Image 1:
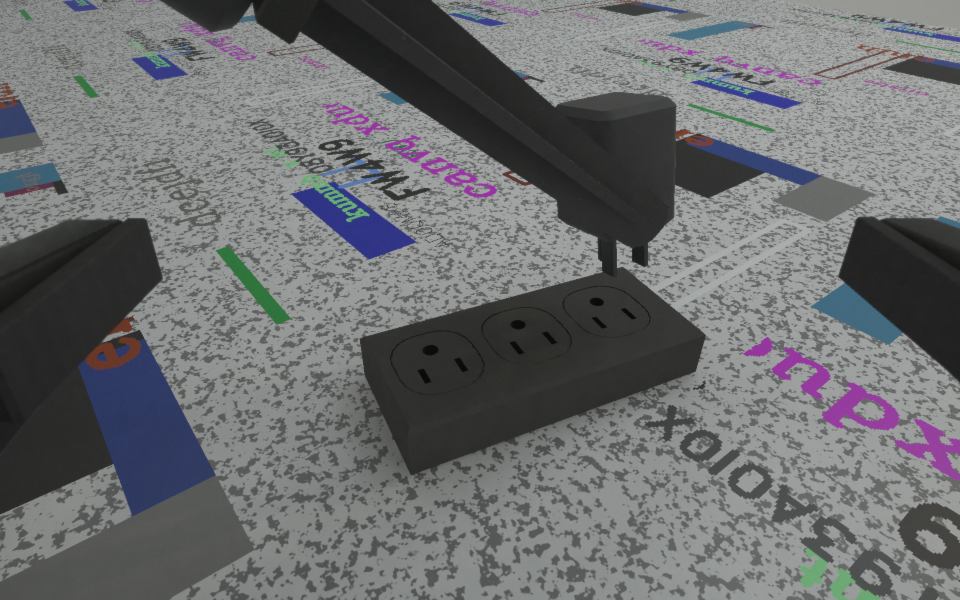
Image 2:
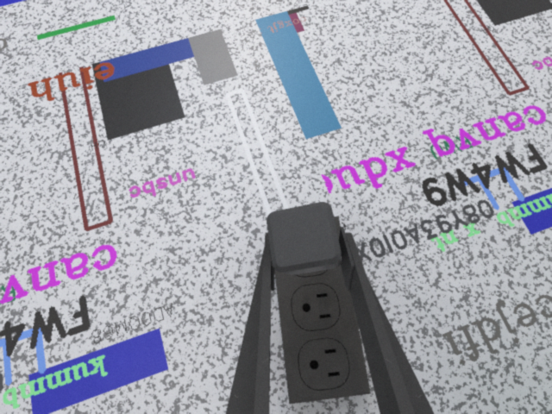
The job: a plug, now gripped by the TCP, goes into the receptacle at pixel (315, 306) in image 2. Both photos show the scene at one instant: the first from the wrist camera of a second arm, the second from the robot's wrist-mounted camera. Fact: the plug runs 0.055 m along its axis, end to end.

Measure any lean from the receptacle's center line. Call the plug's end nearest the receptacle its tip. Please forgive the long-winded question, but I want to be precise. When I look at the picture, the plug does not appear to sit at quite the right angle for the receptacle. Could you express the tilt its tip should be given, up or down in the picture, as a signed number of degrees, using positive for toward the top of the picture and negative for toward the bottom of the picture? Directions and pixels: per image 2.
-4°
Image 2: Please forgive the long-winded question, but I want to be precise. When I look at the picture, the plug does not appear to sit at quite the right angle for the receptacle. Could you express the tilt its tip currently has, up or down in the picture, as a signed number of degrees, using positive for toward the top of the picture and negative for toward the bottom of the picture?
+4°
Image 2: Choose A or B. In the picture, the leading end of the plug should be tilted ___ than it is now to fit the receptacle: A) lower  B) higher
A
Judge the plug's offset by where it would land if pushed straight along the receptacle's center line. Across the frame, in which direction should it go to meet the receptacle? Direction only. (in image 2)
right
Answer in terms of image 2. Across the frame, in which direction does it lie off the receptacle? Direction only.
left
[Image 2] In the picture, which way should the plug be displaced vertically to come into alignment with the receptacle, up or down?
Down
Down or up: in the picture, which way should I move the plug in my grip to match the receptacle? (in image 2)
down
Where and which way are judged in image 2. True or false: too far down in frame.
False
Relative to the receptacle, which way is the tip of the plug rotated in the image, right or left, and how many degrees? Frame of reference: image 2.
Right, 11 degrees
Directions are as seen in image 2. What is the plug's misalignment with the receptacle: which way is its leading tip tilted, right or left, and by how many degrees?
Right, 11 degrees
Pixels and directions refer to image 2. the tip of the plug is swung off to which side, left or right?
right
